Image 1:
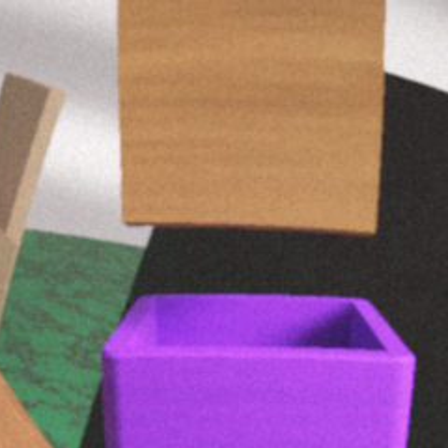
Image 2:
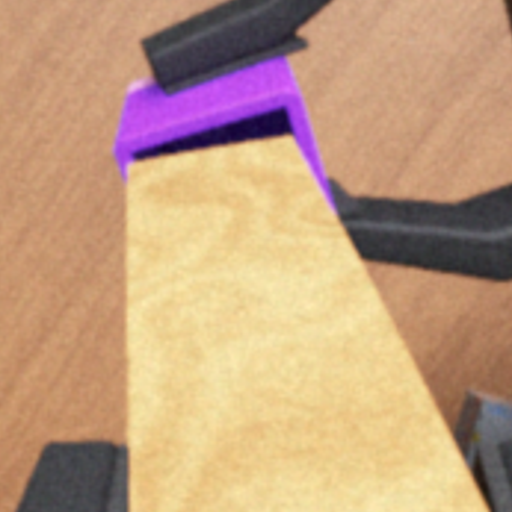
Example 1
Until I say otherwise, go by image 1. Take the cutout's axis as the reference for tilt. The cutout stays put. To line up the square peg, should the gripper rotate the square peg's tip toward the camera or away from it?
Rotate the tip 3° toward the camera.
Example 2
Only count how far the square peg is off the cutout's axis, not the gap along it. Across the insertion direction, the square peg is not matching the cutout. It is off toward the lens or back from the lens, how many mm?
Back from the lens, 2 mm.
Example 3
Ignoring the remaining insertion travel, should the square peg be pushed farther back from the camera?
No.
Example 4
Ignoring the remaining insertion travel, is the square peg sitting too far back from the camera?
Yes.
